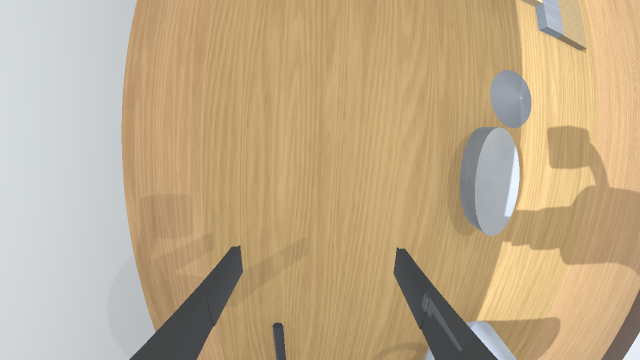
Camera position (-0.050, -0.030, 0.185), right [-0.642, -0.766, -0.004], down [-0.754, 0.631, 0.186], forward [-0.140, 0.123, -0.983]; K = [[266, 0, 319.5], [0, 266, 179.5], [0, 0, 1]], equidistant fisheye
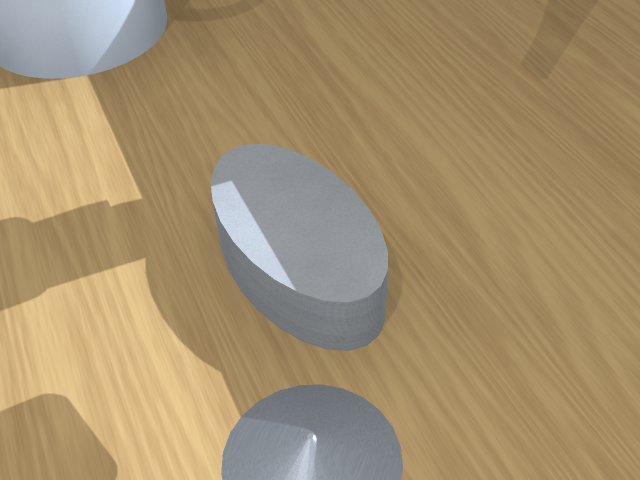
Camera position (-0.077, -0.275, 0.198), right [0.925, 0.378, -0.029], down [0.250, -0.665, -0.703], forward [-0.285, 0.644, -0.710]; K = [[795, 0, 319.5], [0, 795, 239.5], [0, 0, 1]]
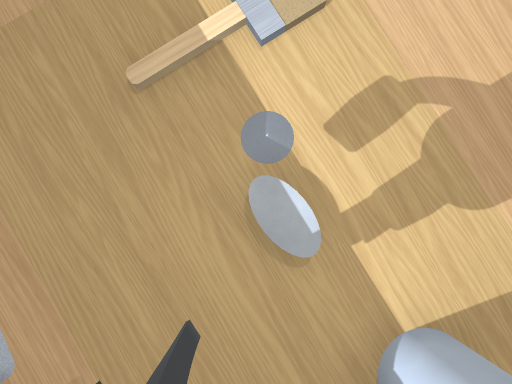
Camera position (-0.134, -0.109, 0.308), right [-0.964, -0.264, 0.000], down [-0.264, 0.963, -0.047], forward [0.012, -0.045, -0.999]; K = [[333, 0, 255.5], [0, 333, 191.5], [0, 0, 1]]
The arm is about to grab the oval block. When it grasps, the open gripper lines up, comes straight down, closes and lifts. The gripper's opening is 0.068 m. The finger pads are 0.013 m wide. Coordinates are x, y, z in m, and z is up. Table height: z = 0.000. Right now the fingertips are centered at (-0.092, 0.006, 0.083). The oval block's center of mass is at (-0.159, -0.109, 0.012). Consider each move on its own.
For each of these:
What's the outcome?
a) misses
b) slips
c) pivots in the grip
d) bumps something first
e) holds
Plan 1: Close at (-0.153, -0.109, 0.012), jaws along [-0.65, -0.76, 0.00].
e
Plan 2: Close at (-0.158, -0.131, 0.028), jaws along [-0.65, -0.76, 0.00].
a
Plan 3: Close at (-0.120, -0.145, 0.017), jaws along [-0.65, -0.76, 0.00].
a
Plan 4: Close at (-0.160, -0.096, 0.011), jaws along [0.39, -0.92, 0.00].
d
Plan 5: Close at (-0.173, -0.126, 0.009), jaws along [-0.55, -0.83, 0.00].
d
